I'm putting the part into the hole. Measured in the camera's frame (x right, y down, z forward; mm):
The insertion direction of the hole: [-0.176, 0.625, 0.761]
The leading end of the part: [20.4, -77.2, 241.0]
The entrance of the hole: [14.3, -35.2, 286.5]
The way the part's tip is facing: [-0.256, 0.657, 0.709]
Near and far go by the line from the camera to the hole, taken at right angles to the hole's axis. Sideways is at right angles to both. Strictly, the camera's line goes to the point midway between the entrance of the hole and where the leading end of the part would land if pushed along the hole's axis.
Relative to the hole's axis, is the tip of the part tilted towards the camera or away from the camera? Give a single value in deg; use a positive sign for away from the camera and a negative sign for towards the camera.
-4
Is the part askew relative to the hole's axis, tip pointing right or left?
Left
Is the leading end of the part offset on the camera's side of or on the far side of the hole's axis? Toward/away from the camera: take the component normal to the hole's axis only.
Far side
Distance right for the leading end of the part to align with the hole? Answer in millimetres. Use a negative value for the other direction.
5.5
